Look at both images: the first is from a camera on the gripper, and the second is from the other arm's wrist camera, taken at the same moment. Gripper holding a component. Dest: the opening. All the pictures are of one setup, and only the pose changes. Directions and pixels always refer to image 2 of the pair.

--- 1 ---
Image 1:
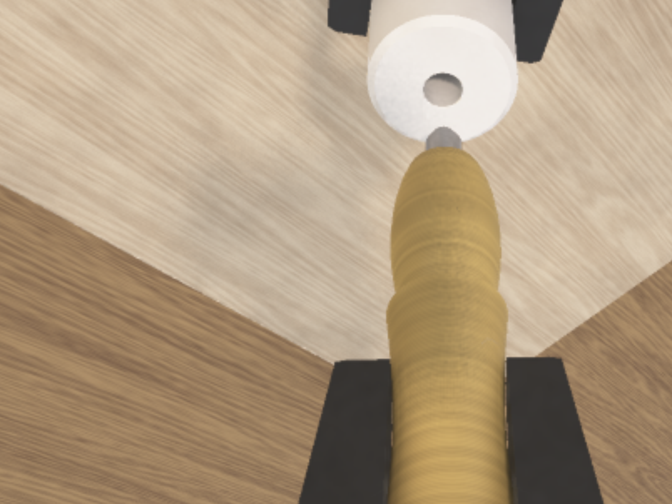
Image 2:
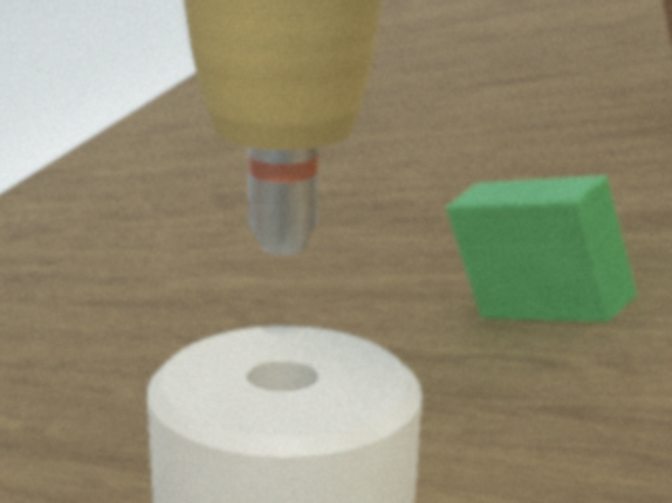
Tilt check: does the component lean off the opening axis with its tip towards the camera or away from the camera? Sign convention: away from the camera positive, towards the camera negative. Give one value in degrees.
0
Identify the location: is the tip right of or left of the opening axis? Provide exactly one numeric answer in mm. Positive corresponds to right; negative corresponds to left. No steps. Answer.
0.0
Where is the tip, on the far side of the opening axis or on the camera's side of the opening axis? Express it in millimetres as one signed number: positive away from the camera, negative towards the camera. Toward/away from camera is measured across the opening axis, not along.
-0.1
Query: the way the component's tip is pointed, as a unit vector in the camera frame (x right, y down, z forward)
[0.00, 0.81, 0.58]

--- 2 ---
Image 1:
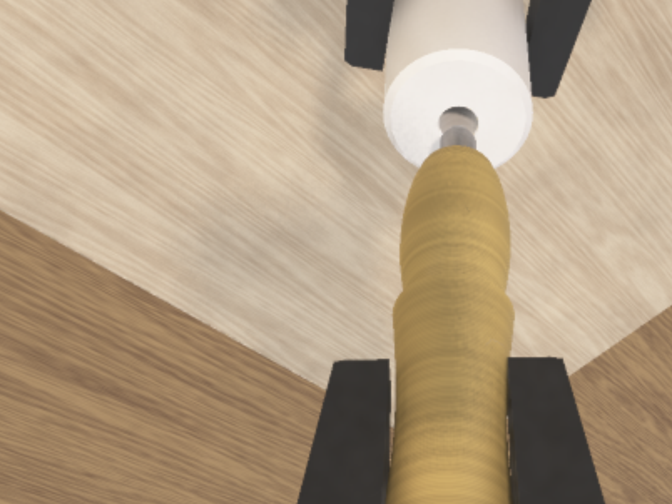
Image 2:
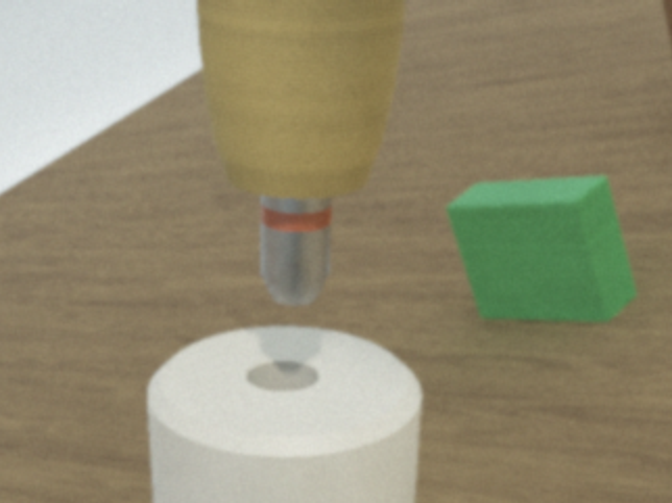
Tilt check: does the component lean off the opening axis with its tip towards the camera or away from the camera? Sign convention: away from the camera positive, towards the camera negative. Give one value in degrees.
-2
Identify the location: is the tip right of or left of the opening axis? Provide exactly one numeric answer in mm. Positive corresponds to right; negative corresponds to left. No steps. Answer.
0.9
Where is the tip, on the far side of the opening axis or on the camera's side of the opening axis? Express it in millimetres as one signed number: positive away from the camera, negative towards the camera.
-4.0
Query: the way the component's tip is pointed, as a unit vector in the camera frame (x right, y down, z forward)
[-0.02, 0.84, 0.55]
